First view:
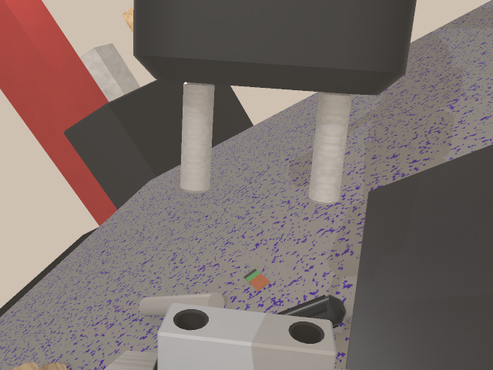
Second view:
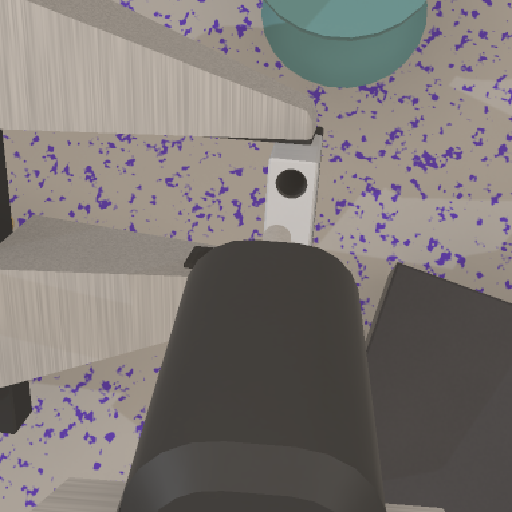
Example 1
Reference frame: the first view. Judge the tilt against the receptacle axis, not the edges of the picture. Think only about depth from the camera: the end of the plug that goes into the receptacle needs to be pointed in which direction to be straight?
Away from the camera
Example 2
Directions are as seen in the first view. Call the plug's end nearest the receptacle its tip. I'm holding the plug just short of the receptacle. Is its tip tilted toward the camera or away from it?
Toward the camera.
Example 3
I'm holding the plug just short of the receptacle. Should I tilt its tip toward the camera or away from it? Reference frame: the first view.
Away from the camera.
